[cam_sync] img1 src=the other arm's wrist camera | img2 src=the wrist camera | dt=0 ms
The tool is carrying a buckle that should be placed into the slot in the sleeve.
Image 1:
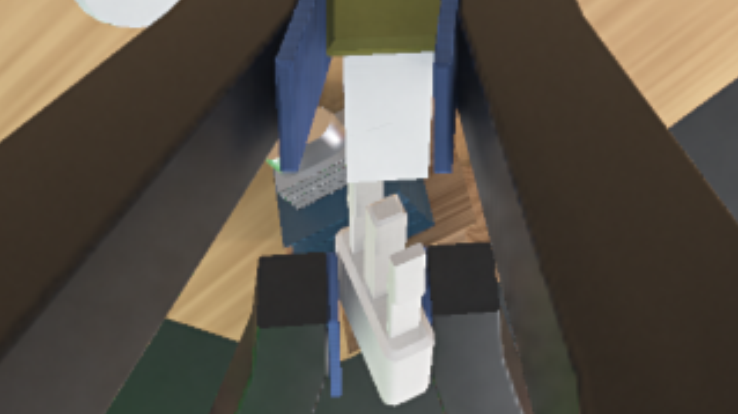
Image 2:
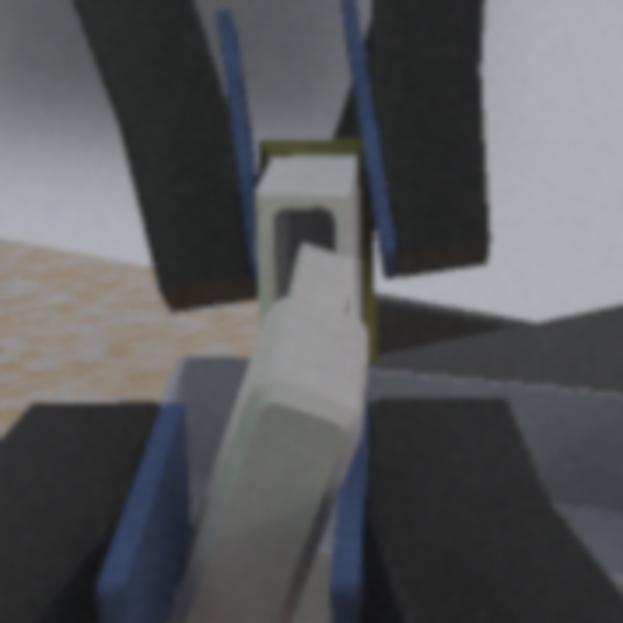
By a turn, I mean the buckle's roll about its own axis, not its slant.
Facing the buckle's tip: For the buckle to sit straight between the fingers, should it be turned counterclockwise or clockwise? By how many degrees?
clockwise, 21°
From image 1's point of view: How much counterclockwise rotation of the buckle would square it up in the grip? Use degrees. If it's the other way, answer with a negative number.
-21
